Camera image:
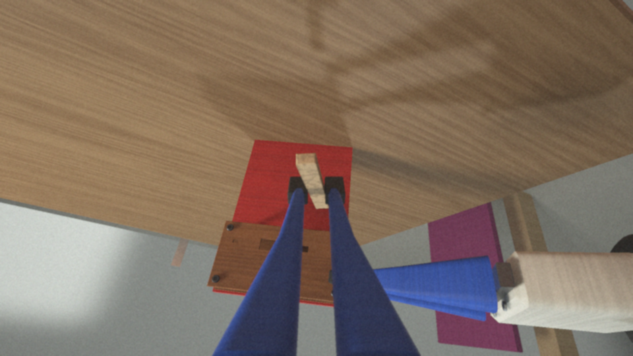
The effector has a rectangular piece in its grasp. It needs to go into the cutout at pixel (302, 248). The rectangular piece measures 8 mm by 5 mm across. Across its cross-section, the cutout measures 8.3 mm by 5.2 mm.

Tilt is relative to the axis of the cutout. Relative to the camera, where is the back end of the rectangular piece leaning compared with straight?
Toward the camera

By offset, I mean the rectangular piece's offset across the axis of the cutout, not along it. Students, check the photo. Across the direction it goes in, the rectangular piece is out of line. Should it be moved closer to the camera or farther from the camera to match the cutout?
Closer

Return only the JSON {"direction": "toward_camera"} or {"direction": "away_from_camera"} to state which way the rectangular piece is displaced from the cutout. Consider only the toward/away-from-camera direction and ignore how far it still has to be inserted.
{"direction": "away_from_camera"}

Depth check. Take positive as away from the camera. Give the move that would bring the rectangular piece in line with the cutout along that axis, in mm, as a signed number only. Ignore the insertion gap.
-14.5

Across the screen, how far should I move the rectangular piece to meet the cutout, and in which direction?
16.8 mm to the left

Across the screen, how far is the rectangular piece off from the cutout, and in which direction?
16.8 mm to the right

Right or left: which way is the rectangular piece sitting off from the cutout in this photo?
right

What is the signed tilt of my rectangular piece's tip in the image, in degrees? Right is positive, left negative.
6°
